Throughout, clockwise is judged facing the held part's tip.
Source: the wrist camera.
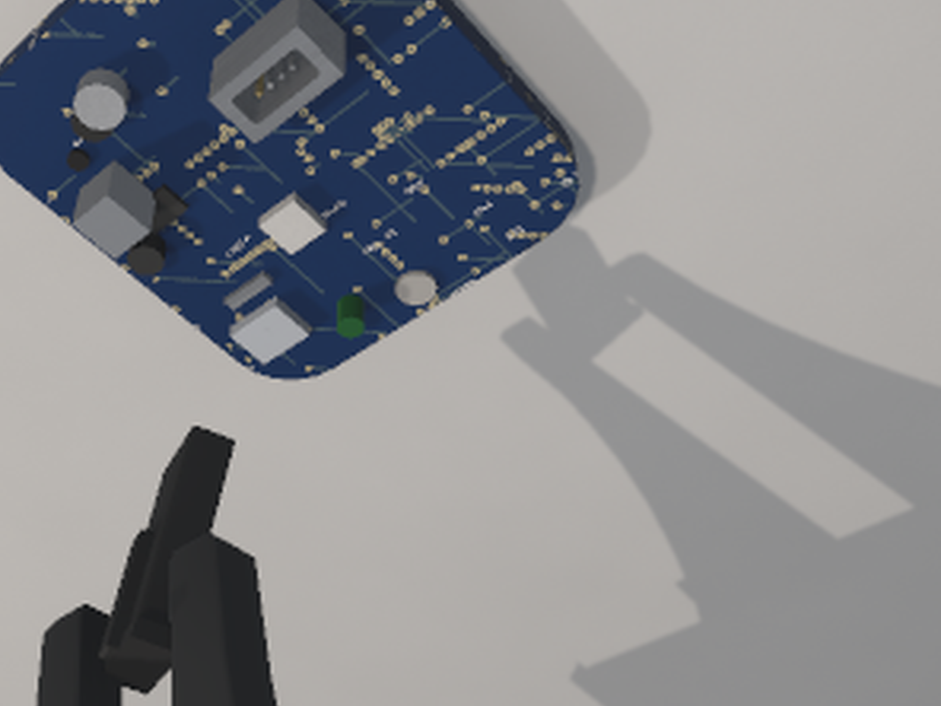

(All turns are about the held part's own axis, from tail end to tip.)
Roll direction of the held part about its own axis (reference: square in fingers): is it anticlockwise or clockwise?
clockwise
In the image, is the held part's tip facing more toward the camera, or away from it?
away
